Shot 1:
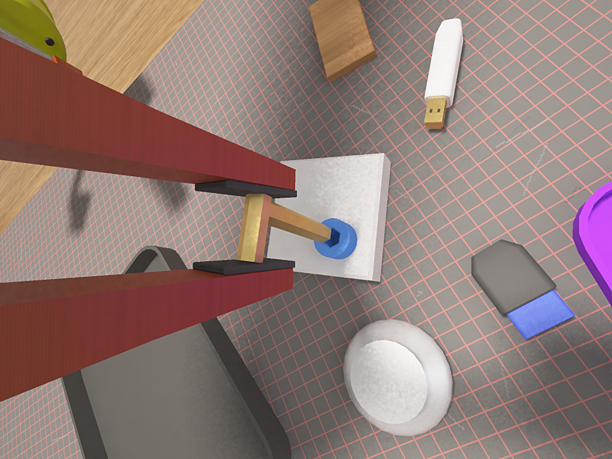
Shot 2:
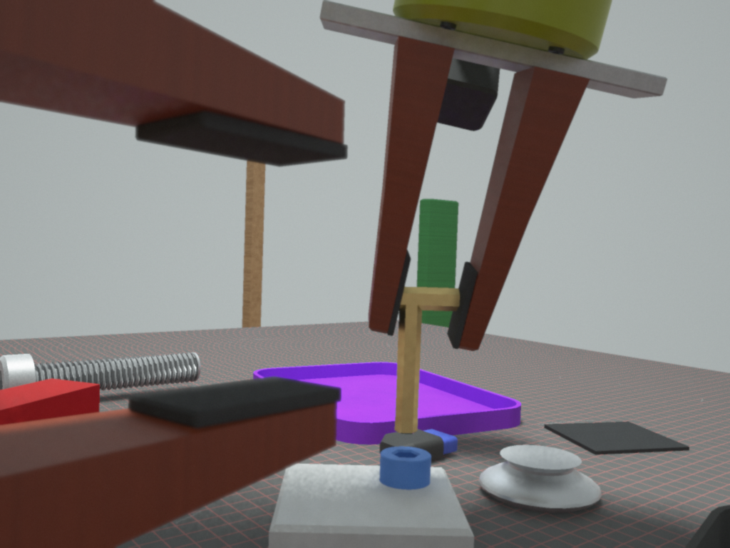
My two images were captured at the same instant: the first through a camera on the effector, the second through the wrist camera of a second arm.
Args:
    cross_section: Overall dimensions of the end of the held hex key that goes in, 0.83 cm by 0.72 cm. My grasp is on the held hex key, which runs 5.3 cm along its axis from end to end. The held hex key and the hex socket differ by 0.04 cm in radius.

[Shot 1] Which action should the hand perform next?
It's lined up and straight, so slide it straight in.
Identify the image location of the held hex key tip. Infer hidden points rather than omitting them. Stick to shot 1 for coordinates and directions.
[323, 234]
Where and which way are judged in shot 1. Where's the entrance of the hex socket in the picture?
[330, 237]
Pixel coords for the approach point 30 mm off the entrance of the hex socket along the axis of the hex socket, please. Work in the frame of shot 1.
[298, 225]
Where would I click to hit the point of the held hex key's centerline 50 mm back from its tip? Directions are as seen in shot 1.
[254, 207]
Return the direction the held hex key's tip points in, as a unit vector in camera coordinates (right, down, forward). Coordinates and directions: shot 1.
[0.48, 0.18, 0.86]
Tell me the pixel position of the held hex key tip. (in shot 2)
[405, 431]
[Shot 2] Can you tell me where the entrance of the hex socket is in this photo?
[405, 453]
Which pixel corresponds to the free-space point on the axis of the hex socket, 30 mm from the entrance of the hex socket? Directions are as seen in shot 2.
[408, 371]
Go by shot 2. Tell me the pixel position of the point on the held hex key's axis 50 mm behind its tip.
[411, 295]
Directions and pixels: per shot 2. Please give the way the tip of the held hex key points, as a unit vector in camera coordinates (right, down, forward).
[-0.04, 1.00, 0.04]
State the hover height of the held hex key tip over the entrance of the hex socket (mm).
8.0 mm
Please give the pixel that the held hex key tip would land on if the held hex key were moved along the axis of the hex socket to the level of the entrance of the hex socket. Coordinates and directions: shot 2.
[405, 453]
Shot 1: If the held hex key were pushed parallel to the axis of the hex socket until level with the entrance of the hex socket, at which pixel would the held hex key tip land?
[331, 237]
